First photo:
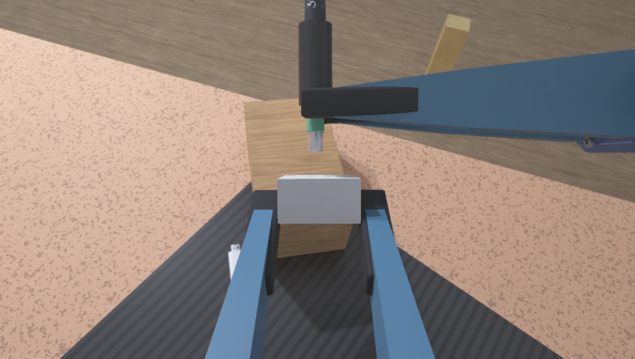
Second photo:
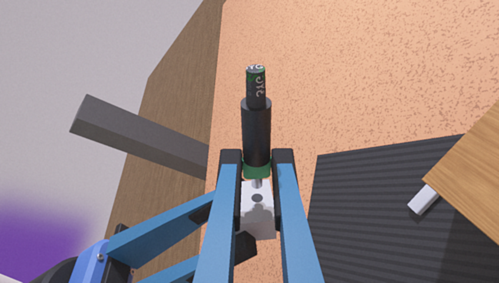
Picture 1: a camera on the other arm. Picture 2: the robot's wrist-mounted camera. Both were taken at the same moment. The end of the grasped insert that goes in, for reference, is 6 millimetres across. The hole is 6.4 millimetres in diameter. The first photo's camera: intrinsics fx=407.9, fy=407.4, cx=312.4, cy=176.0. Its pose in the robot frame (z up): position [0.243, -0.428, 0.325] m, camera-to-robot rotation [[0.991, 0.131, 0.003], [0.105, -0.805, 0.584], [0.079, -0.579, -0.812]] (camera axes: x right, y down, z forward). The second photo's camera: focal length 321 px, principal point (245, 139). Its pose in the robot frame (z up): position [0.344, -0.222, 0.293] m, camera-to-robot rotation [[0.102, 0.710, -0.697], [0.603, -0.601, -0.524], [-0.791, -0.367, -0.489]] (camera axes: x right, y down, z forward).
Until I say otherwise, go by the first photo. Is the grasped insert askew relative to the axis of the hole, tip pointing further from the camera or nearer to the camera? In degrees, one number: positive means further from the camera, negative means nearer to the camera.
0

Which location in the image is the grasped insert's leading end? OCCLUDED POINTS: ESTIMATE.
(315, 151)

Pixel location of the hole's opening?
(315, 175)

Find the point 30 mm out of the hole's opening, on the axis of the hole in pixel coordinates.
(315, 101)

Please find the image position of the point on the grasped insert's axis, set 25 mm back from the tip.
(315, 89)

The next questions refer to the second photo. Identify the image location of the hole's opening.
(257, 197)

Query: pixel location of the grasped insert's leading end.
(256, 185)

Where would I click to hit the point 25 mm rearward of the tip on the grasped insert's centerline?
(256, 148)

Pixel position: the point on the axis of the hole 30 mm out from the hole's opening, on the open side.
(256, 156)

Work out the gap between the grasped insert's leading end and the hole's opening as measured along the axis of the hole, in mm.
10.0

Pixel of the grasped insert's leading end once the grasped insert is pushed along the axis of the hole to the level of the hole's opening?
(257, 197)

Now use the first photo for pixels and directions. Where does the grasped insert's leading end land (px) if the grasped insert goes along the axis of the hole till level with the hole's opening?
(315, 175)

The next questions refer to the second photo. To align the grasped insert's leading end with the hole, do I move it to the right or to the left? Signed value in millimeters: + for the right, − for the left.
0.0
